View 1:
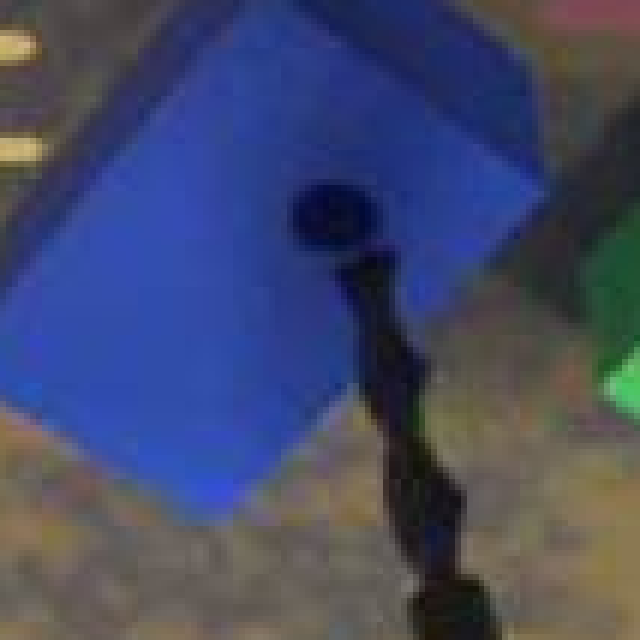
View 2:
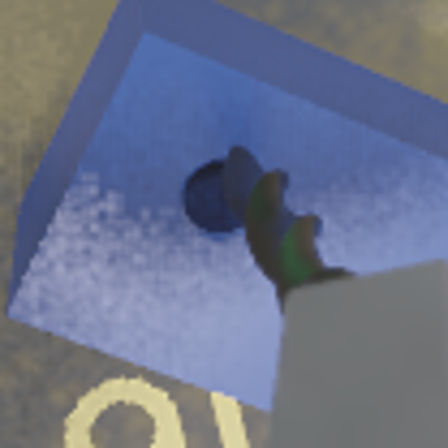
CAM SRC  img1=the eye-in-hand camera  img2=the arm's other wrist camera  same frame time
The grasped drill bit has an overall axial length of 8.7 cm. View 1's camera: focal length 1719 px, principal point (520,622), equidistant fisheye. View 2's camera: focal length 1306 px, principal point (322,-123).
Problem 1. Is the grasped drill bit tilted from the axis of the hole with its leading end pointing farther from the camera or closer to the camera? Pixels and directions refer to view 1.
Closer
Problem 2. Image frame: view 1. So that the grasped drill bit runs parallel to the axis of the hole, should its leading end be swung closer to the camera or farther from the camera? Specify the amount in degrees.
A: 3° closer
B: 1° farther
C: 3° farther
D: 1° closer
C
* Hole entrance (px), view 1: (334,221)
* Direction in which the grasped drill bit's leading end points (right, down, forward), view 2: [-0.19, -0.01, 0.98]
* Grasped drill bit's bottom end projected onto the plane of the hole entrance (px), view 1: (367,250)
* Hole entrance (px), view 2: (221,199)
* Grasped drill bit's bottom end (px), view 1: (367,264)
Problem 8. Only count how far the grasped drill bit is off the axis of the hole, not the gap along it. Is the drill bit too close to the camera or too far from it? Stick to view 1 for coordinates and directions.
Too far
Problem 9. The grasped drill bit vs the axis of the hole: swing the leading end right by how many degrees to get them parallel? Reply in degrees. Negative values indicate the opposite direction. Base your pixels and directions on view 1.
9
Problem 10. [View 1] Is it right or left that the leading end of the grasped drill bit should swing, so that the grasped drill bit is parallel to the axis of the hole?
Right
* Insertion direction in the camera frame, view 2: [-0.17, -0.17, 0.97]
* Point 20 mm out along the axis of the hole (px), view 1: (327,330)
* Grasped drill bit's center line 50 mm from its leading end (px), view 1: (452,614)
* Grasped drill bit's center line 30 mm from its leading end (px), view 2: (292,247)
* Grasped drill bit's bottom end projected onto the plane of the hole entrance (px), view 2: (244,164)
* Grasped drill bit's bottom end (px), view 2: (247,173)
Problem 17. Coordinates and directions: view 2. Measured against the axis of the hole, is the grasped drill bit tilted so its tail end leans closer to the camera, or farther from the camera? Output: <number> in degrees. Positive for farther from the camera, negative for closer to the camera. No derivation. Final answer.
-9
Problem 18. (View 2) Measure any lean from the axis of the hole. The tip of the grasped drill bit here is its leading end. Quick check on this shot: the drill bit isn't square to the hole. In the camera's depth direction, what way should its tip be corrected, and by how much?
Toward the camera, 9°
